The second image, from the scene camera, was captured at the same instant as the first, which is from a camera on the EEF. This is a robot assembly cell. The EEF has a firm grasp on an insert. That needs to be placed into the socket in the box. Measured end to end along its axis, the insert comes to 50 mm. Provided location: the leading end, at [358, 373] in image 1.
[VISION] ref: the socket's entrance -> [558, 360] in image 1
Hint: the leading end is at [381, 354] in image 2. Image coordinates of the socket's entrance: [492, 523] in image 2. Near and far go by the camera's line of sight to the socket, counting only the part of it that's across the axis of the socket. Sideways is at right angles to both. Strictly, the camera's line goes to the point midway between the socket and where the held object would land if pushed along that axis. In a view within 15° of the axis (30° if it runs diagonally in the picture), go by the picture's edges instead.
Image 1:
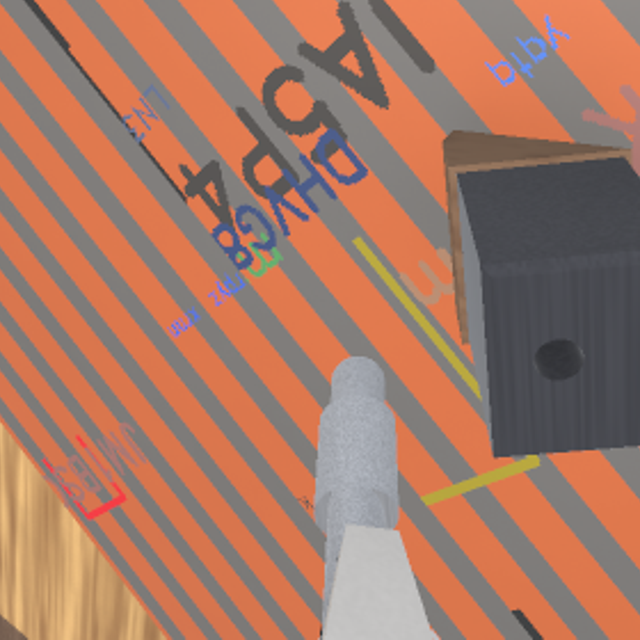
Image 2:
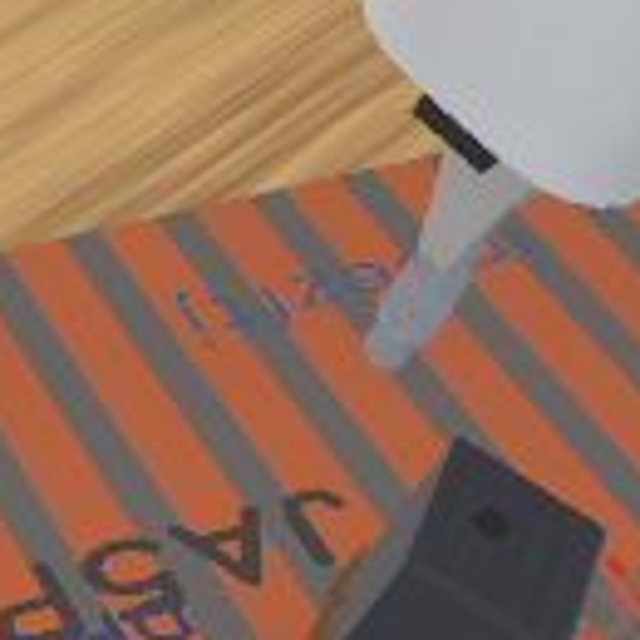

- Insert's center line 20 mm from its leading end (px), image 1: [356, 490]
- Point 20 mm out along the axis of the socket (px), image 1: [591, 452]
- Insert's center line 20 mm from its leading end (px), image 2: [432, 281]
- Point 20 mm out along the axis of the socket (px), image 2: [551, 449]
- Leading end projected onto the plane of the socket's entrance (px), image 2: [351, 395]
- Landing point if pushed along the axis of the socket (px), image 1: [358, 328]
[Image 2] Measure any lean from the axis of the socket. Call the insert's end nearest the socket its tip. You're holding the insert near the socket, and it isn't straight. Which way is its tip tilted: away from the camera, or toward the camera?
away
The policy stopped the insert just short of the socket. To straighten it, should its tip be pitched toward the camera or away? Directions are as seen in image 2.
Its tip should be pitched toward the camera.
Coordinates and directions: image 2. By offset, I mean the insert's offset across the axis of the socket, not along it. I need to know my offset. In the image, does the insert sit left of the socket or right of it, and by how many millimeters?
Left of it, 32.8 mm
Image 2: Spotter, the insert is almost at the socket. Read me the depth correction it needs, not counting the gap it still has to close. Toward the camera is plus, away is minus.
+4.5 mm
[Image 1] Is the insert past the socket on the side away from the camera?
No
